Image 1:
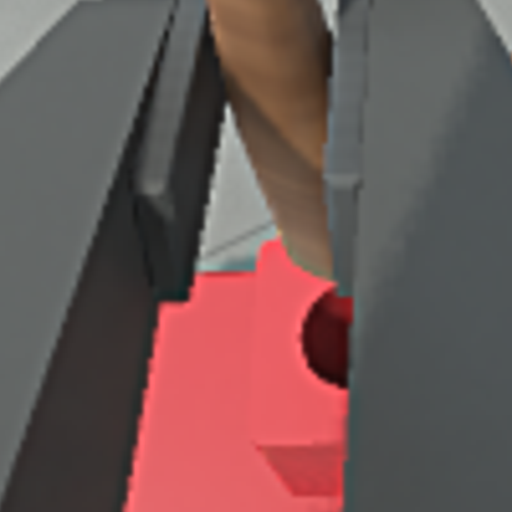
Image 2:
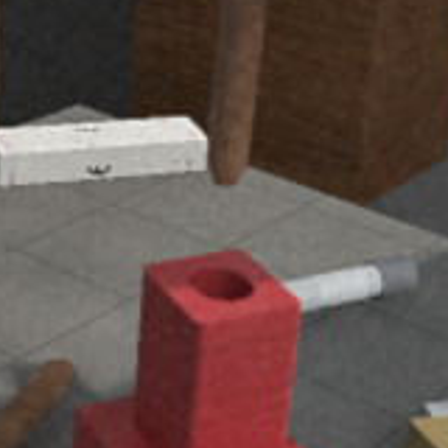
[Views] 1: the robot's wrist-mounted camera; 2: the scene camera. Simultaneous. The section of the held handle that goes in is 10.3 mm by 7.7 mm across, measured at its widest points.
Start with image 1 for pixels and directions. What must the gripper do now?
Roll the held handle 26 degrees counterclockwise, as seen from its top. Move the held handle 2.6 mm towards the camera. Then slide it straight in.
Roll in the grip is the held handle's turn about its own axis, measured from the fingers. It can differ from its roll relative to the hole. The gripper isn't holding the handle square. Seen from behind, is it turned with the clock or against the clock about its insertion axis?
It's turned with the clock.
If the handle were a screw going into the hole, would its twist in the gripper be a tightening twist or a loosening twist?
It would be a tightening twist of 26 degrees.
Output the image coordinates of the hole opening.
(362, 333)
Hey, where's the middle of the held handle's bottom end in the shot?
(335, 252)
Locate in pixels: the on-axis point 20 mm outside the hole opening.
(350, 284)
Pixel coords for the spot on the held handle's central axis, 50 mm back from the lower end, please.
(275, 44)
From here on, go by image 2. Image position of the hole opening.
(221, 284)
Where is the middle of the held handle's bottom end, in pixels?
(224, 180)
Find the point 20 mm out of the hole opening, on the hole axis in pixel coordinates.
(229, 193)
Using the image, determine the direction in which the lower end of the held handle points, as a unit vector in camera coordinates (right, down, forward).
[-0.12, 0.89, 0.43]
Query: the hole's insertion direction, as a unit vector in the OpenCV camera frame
[-0.09, 0.89, 0.44]
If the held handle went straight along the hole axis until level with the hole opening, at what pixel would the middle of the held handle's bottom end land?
(214, 288)
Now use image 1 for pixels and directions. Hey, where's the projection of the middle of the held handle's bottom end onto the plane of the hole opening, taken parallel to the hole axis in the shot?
(351, 314)
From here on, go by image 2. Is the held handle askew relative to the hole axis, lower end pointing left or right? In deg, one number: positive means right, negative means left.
-1
